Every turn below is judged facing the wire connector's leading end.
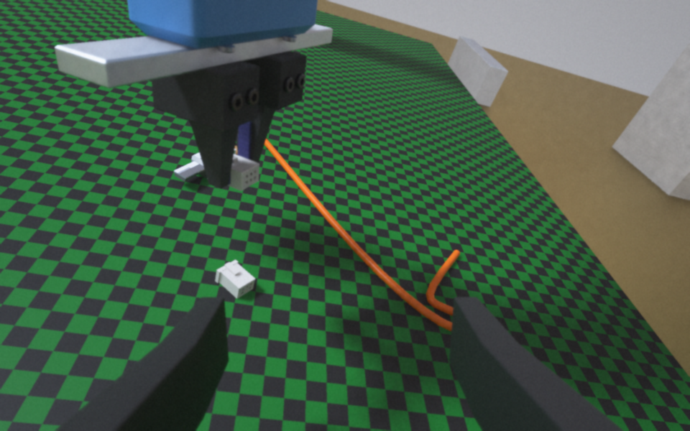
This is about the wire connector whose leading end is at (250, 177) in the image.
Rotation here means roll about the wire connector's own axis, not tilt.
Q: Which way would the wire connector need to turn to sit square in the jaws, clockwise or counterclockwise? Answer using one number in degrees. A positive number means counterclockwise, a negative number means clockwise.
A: 0

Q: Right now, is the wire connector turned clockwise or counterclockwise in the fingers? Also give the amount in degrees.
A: 0°
